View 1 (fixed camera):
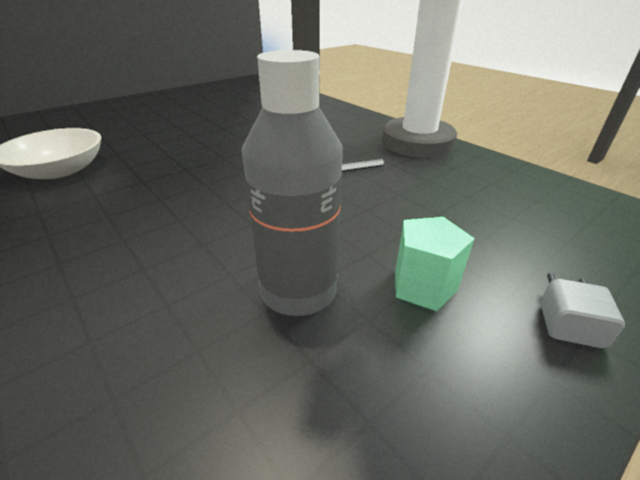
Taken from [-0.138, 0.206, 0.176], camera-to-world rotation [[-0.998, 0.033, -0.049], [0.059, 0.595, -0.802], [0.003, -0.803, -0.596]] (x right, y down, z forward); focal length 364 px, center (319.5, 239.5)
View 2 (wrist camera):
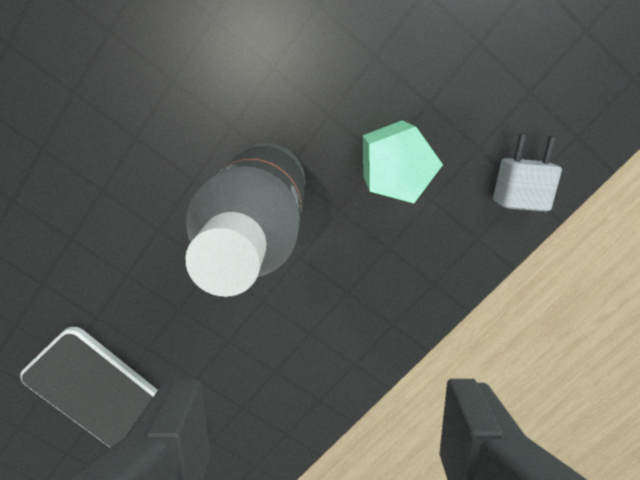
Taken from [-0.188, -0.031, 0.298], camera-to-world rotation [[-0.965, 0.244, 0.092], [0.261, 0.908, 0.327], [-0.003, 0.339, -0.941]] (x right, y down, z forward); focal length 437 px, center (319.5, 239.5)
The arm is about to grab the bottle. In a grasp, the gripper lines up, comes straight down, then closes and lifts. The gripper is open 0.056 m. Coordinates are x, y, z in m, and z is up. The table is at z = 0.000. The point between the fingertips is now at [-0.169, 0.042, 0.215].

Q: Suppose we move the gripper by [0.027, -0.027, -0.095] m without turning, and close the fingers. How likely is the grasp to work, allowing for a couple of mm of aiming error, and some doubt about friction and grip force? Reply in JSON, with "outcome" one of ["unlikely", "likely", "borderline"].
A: {"outcome": "likely"}

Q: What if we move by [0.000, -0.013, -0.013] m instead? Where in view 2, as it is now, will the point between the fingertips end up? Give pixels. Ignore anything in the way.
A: [310, 341]

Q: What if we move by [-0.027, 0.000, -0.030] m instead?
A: [411, 326]
